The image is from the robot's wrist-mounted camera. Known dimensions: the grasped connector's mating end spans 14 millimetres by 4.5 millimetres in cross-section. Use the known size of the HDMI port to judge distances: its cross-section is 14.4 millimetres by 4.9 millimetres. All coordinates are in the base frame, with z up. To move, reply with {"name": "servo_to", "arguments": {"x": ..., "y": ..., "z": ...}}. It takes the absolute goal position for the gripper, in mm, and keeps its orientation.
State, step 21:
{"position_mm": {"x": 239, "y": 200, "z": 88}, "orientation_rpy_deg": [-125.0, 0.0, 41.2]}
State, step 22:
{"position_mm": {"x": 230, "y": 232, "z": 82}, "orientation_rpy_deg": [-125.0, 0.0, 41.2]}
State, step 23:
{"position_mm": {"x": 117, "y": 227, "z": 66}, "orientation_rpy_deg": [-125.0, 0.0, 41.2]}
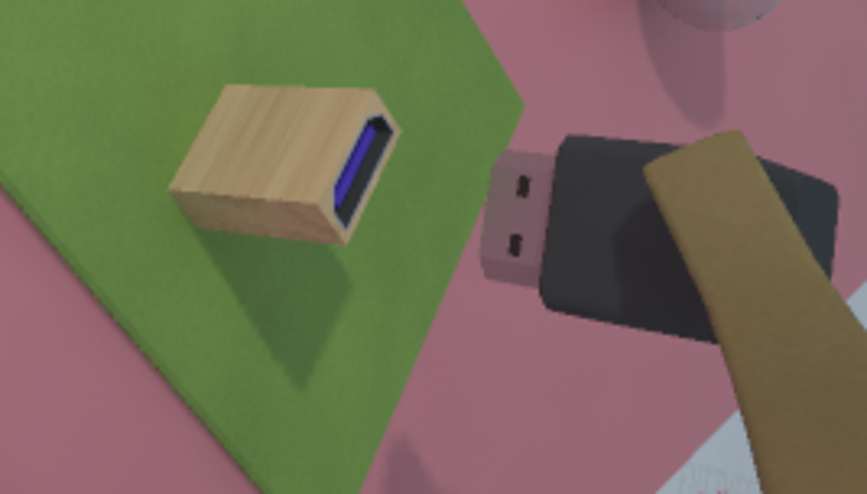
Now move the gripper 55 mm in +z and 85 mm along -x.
{"name": "servo_to", "arguments": {"x": 32, "y": 227, "z": 121}}

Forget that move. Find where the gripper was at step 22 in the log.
{"x": 230, "y": 232, "z": 82}

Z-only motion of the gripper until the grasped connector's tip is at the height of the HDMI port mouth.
{"name": "servo_to", "arguments": {"x": 117, "y": 227, "z": 49}}
